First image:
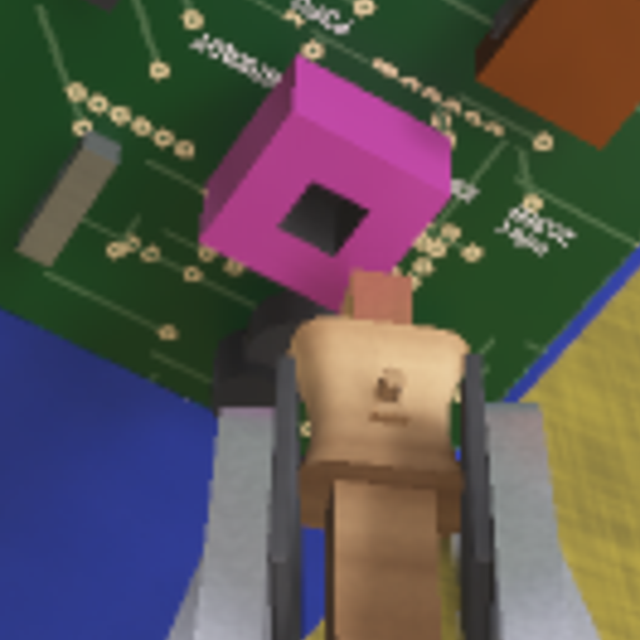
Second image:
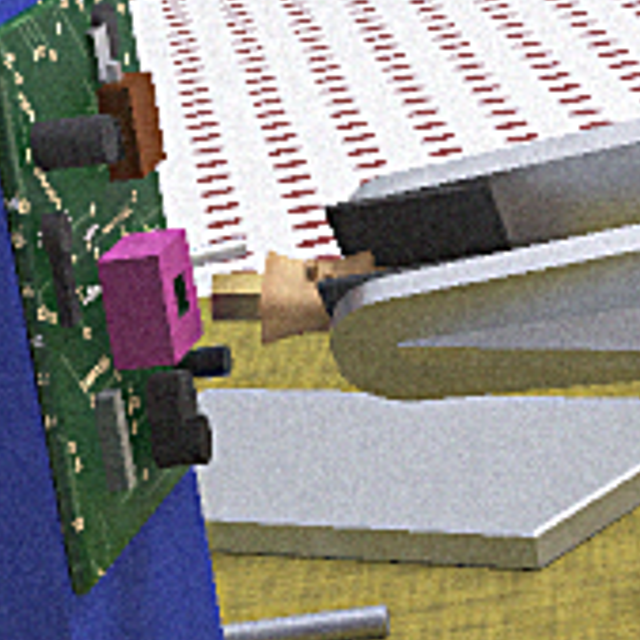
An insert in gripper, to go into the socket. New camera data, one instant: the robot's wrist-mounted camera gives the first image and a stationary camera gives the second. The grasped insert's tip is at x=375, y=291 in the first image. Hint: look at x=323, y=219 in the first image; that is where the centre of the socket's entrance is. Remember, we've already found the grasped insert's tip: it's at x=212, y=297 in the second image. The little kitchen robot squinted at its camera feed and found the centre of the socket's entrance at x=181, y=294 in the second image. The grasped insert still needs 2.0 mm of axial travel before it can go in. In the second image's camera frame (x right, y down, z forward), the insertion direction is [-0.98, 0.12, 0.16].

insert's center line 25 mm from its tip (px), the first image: x=381, y=576
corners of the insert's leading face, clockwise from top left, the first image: x=352, y=268, x=411, y=275, x=398, y=314, x=340, y=307
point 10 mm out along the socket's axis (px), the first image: x=318, y=304
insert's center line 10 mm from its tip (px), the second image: x=296, y=297
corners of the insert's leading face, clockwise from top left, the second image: x=213, y=272, x=215, y=301, x=211, y=322, x=209, y=293
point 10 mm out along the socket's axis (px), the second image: x=263, y=285
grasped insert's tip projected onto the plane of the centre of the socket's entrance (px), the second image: x=196, y=299
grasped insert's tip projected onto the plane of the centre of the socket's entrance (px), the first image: x=376, y=275
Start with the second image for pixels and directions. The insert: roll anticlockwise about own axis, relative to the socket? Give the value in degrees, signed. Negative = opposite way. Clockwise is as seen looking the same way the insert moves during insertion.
21
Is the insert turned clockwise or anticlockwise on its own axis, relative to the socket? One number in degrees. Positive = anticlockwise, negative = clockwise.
21
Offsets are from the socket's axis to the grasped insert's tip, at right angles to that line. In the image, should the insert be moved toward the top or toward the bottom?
Top
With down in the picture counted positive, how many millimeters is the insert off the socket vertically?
1 mm
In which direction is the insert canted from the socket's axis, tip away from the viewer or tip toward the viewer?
toward
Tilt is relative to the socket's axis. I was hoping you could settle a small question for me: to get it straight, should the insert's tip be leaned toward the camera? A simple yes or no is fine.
No
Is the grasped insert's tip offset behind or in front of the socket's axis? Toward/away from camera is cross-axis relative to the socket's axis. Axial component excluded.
behind
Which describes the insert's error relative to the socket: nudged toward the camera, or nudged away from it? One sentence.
It's nudged away from the camera.
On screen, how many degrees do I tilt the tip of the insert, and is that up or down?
6°, down
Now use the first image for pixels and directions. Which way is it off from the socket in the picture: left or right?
Right
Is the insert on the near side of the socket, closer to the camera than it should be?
No
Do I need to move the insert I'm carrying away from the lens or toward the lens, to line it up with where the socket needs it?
I need to move it toward the lens.
